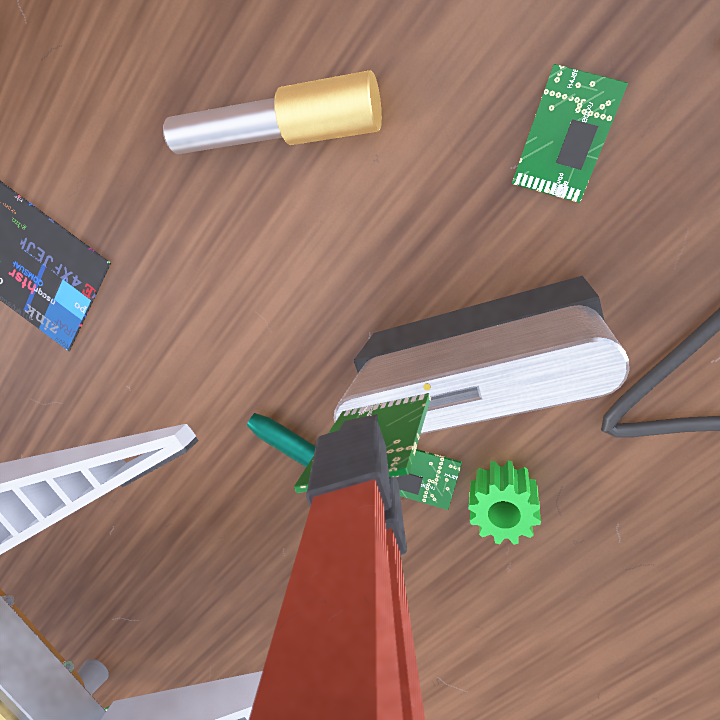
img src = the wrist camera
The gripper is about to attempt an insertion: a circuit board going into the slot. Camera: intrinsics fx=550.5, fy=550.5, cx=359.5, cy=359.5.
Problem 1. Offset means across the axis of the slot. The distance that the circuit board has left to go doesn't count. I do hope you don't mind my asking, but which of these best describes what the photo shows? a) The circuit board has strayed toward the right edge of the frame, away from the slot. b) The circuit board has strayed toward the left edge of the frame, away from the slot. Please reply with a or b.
b
